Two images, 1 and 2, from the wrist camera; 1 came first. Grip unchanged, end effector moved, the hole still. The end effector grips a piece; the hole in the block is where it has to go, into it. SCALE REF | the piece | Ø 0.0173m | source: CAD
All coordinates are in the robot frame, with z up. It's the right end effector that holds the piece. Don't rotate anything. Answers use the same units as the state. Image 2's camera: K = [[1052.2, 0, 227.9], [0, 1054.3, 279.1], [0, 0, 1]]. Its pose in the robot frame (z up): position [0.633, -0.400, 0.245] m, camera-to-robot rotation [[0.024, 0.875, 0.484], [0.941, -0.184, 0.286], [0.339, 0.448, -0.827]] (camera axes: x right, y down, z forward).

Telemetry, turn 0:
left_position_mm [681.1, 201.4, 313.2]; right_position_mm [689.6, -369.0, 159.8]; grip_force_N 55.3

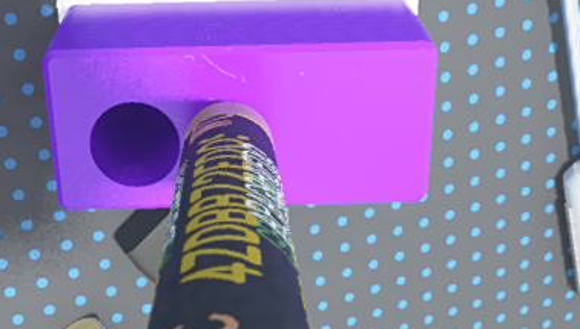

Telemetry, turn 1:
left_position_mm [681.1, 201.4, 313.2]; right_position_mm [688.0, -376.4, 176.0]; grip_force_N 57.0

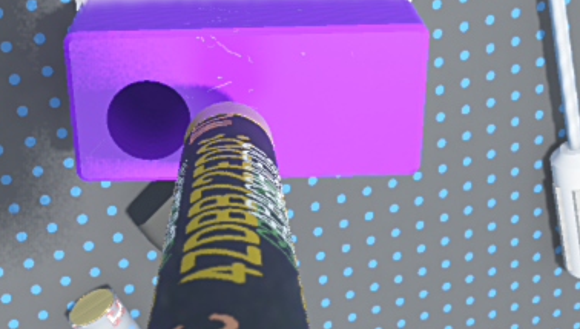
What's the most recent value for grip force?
57.0 N
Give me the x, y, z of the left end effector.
[681.1, 201.4, 313.2]
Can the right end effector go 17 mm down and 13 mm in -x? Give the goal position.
[675.0, -376.4, 159.0]
